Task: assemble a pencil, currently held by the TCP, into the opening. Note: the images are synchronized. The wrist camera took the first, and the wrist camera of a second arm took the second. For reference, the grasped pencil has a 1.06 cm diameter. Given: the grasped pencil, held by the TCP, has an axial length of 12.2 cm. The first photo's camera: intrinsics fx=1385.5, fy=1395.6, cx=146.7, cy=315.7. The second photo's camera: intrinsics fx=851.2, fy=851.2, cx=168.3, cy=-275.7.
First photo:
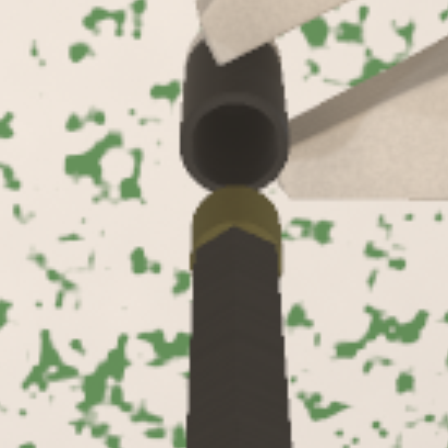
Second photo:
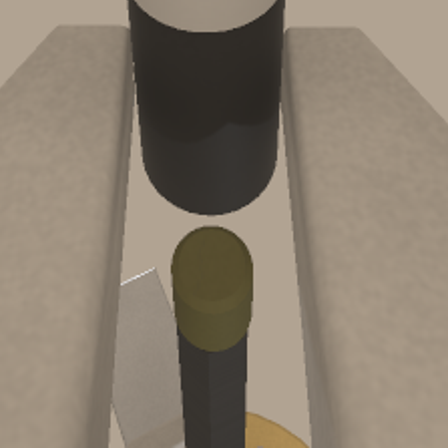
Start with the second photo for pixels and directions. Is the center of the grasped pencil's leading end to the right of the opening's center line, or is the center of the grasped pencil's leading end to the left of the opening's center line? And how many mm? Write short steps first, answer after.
Leading end at [212, 264], opening at [209, 148]
Gap along the axis ≈ 25.4 mm
Pushed straight in, it lands at [209, 148]
Its miss has a component of 0.0 px left
Scale that way ≈ 8.91 px/mm
Offset = 0.0 / 8.91 = 0.0 mm
So: 0.0 mm
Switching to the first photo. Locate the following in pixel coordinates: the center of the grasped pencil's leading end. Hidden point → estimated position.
[235, 223]
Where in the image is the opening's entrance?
[234, 146]
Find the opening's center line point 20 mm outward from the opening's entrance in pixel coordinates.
[235, 205]
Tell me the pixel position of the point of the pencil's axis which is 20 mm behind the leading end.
[237, 301]
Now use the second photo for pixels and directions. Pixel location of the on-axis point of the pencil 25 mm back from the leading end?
[214, 352]
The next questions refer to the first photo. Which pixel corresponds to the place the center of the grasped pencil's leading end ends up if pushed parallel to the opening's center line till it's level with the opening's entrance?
[234, 146]
